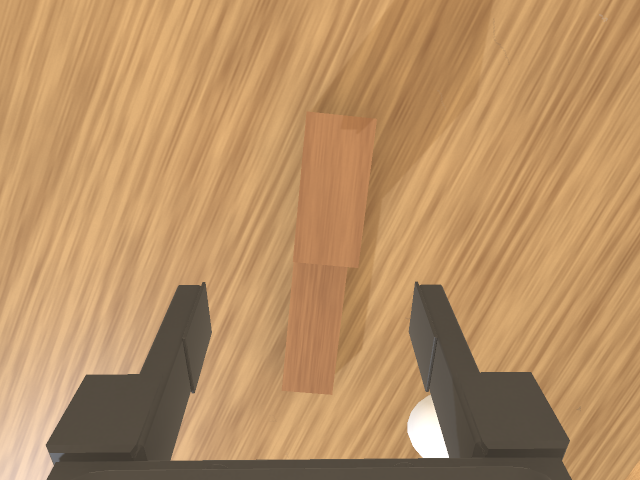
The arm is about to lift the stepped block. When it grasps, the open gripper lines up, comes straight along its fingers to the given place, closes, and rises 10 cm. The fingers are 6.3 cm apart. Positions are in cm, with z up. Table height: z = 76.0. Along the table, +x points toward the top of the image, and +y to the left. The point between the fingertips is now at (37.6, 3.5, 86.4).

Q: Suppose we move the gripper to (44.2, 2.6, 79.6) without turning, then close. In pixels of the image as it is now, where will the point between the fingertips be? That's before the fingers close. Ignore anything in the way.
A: (331, 97)

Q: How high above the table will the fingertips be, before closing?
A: 3.6 cm

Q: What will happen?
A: It's held firmly, and lifts cleanly.

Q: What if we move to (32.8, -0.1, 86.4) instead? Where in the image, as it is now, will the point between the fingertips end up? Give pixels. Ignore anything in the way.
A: (419, 440)

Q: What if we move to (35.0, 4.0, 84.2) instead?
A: (296, 351)

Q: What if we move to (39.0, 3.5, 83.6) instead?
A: (310, 242)

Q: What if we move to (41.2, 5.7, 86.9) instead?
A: (233, 194)

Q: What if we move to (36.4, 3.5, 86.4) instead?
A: (310, 340)

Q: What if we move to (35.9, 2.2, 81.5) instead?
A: (341, 300)

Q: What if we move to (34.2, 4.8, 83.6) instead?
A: (276, 363)

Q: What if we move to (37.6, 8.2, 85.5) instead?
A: (166, 298)
